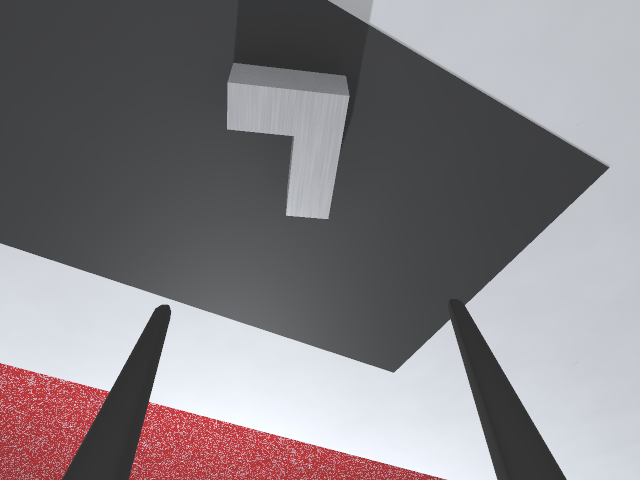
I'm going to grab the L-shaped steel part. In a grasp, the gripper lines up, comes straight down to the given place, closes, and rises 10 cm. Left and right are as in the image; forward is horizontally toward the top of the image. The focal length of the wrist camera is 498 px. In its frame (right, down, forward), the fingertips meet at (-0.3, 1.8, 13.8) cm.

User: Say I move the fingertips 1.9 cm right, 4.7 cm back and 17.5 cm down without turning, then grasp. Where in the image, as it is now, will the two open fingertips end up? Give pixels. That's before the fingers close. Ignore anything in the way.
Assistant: (276, 147) and (402, 145)

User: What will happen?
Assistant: It's held firmly, and lifts cleanly.

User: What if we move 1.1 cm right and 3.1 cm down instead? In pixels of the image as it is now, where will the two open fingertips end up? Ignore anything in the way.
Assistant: (223, 238) and (460, 234)

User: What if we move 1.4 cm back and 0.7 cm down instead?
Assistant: (184, 323) and (435, 318)

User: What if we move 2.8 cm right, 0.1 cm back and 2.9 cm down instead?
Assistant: (276, 242) and (513, 238)

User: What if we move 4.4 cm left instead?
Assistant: (9, 312) and (290, 306)

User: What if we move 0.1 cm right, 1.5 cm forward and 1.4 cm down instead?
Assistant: (174, 233) and (449, 229)

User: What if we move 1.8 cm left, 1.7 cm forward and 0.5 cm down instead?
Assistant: (91, 251) and (385, 246)

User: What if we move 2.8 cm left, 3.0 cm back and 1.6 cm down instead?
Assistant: (115, 335) and (342, 330)

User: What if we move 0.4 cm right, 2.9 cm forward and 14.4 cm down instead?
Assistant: (230, 35) and (396, 33)
